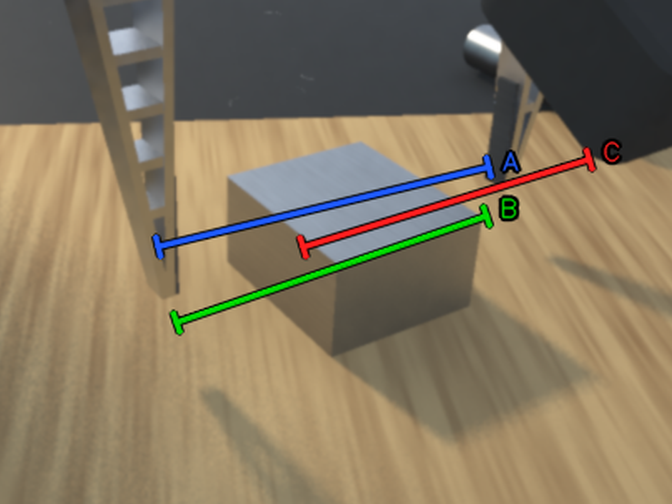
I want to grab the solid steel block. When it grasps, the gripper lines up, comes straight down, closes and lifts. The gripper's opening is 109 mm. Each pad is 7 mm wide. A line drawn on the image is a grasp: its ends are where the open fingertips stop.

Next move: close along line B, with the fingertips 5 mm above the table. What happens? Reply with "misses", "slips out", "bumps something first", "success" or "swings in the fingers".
success
